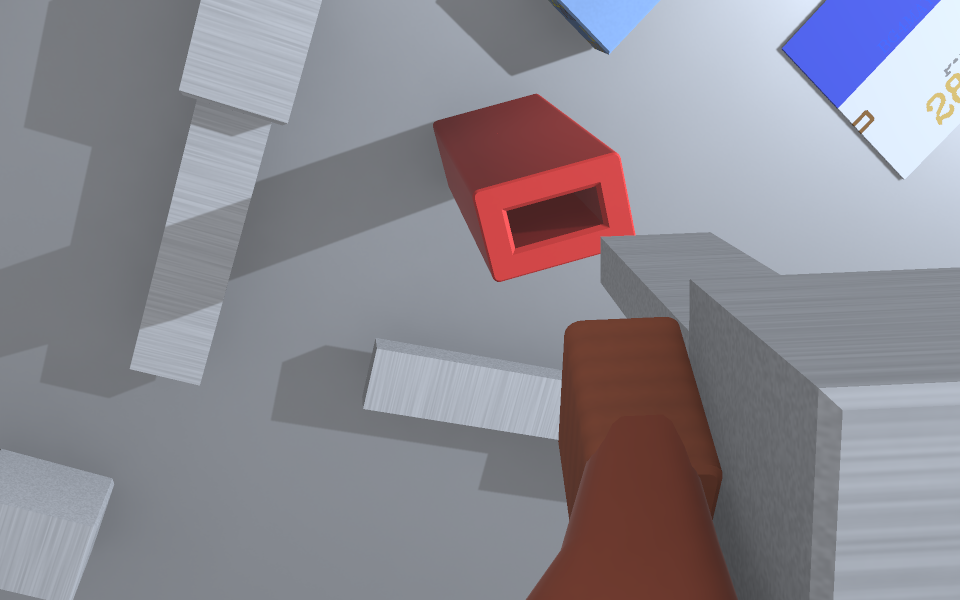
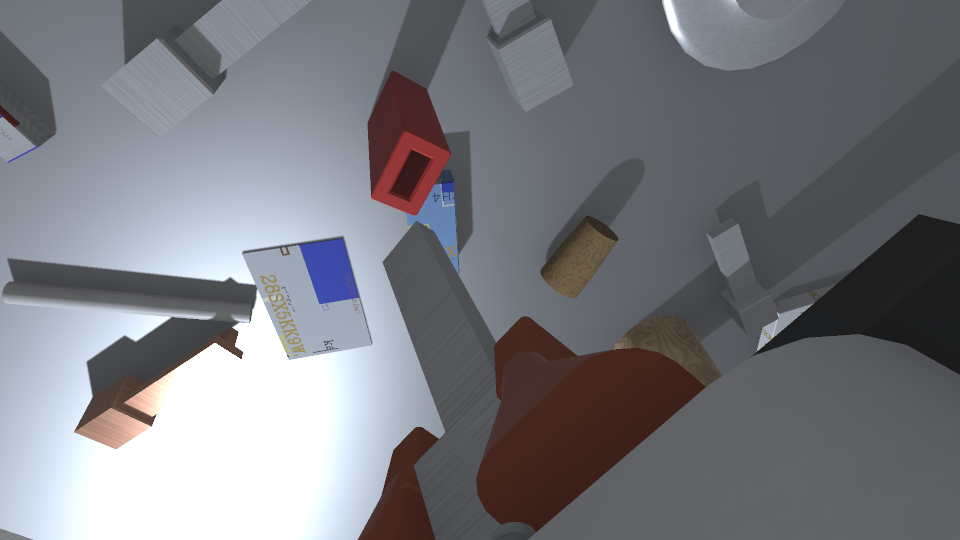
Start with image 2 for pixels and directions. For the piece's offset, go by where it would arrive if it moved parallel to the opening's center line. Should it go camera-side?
Yes.

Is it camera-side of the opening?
No.

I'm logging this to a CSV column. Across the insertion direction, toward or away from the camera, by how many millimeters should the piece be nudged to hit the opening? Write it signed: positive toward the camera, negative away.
7.5

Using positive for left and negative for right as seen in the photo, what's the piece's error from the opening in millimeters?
+4.9 mm

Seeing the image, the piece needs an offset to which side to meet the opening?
The right

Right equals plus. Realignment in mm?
4.9 mm

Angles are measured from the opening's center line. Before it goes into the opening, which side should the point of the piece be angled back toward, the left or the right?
It should be angled back toward the right.

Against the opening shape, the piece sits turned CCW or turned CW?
CW

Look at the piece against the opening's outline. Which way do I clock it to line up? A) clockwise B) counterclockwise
B
